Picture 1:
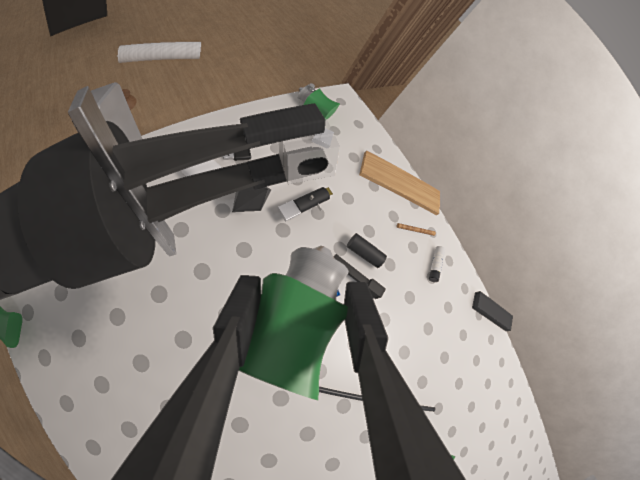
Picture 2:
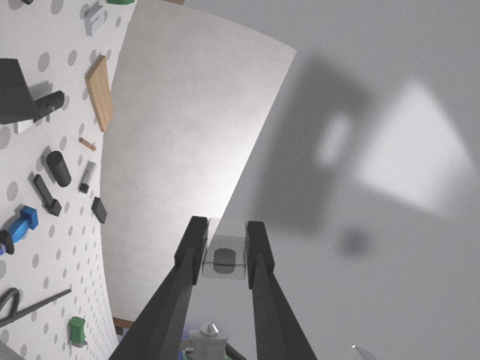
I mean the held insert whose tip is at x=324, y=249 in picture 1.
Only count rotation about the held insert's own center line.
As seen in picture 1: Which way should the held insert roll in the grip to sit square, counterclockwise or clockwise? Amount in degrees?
Counterclockwise, 23°
